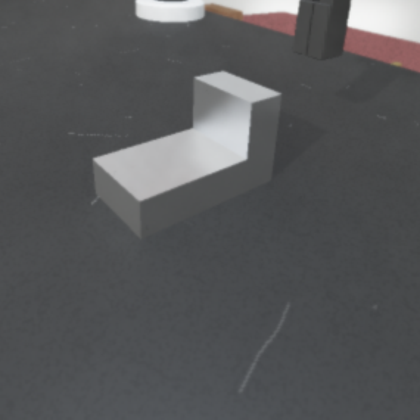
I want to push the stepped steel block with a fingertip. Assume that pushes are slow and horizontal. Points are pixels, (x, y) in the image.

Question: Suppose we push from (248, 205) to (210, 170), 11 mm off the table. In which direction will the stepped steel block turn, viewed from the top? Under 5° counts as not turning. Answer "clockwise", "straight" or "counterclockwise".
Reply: straight
